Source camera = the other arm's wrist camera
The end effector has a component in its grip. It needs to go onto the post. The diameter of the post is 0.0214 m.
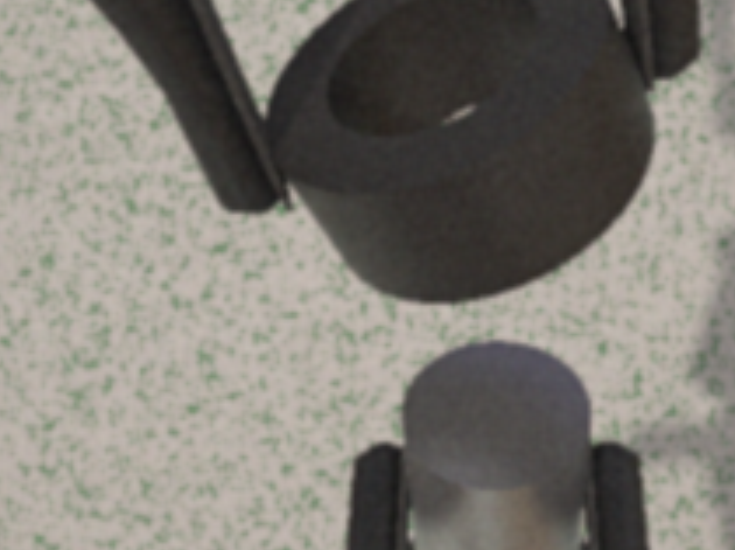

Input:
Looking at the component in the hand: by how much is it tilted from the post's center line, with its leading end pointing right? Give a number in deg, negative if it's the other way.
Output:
+21
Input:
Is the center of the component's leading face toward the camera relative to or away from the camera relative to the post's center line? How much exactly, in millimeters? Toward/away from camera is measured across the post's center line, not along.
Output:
11 mm away
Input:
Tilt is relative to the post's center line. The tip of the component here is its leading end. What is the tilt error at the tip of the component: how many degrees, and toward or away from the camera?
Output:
3° away from the camera
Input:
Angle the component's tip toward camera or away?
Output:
toward
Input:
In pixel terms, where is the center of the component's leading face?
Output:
(490, 168)
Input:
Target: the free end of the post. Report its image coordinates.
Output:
(496, 411)
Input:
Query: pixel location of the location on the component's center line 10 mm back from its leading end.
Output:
(453, 98)
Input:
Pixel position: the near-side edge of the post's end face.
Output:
(497, 490)
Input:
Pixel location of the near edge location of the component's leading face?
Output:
(494, 299)
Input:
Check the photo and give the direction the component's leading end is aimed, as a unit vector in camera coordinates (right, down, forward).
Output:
[0.37, 0.73, 0.57]
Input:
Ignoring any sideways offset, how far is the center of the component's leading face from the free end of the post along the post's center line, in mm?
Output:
26 mm
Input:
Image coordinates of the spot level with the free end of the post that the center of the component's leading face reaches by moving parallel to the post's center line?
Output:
(492, 335)
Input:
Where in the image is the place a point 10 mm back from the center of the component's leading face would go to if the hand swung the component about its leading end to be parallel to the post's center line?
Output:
(489, 90)
